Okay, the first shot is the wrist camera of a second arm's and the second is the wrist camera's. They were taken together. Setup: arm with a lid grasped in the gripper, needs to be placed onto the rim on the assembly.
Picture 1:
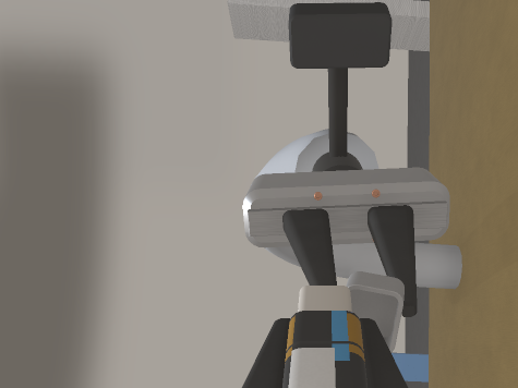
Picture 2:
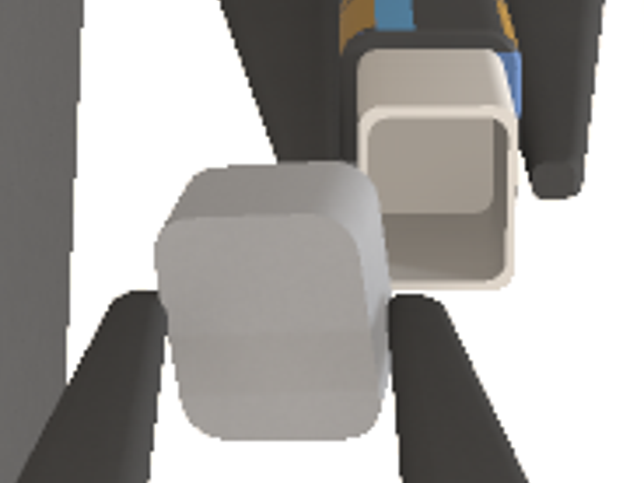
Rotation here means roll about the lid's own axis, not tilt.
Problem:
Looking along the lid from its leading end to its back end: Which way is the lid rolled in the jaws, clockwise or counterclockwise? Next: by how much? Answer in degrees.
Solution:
clockwise, 9 deg
